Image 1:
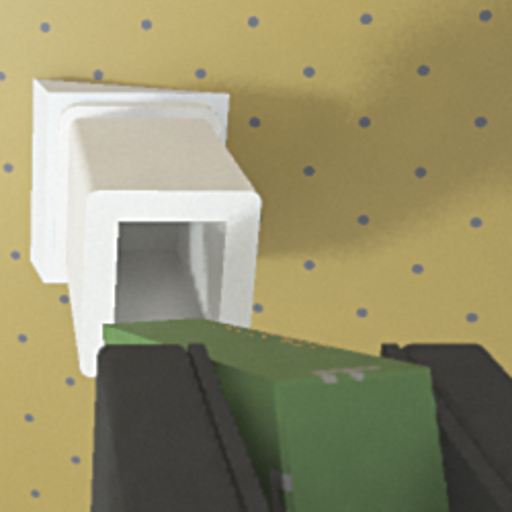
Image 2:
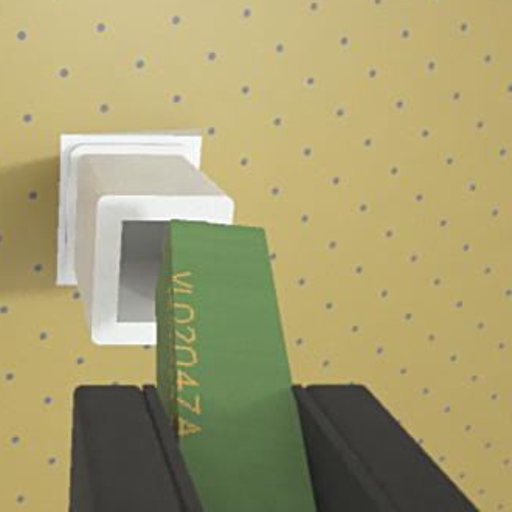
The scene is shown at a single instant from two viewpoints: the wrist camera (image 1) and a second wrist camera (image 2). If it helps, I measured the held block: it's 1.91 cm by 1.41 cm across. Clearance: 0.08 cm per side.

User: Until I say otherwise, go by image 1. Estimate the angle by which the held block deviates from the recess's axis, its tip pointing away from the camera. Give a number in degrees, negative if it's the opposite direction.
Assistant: 24
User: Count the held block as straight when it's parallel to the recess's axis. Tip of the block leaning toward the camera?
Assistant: No
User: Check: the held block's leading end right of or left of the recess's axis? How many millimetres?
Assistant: Left, 6.2 mm
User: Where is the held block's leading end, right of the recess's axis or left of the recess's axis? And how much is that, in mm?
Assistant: Left, 6.2 mm
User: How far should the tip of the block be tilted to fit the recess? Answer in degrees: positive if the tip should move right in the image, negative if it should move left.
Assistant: +18°
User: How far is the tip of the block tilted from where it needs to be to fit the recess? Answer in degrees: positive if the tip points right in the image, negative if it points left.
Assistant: -18°
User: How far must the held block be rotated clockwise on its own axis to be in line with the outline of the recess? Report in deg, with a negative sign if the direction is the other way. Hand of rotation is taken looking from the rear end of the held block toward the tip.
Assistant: 0
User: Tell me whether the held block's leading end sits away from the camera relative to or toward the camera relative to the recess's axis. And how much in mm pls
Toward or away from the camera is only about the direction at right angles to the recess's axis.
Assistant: Away, 6.9 mm
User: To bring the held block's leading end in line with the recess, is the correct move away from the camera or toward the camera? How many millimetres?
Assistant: Toward, 6.9 mm
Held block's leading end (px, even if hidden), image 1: (156, 396)
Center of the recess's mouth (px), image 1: (168, 286)
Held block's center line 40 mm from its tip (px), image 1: (313, 476)
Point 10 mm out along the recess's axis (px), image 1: (182, 326)
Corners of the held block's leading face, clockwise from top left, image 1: (104, 327), (196, 321), (208, 467), (113, 476)
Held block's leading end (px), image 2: (205, 259)
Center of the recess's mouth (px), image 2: (160, 272)
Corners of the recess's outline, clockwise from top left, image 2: (122, 220), (206, 220), (197, 322), (116, 322)
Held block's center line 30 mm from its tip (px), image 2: (221, 443)
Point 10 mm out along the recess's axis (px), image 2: (174, 297)
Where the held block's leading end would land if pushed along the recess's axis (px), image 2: (183, 230)
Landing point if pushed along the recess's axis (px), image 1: (140, 337)
